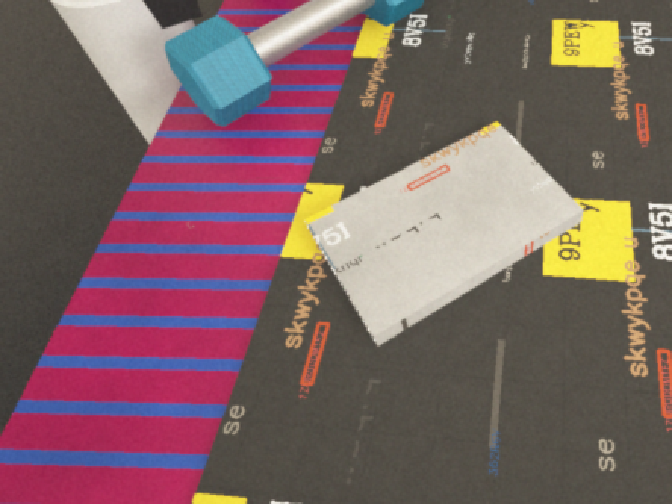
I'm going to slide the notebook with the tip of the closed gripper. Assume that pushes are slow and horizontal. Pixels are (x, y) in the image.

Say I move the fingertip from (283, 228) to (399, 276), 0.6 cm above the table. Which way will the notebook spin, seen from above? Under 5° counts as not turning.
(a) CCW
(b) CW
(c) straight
a
